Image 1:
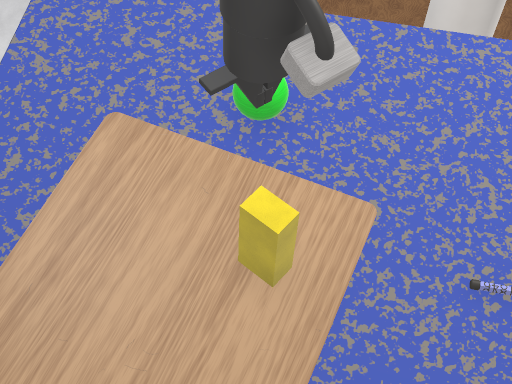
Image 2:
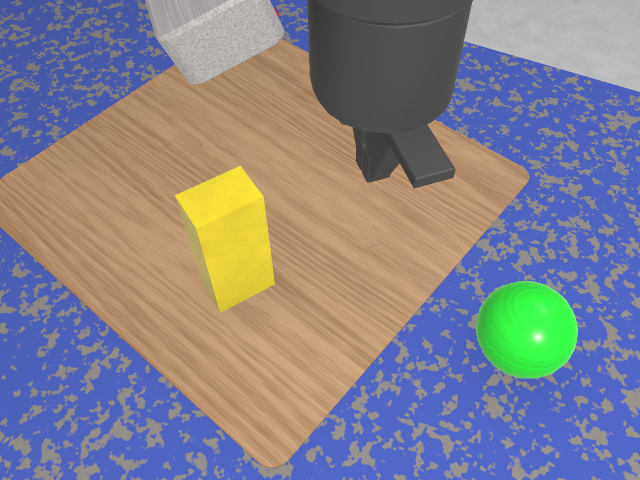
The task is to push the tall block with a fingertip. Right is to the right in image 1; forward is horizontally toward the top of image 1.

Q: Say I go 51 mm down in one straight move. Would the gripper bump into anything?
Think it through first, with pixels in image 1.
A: Path of the gripper's tip: (260, 100) to (258, 136)
Height above the table: 136 mm to 85 mm
Nothing is in the way.
Answer: No.
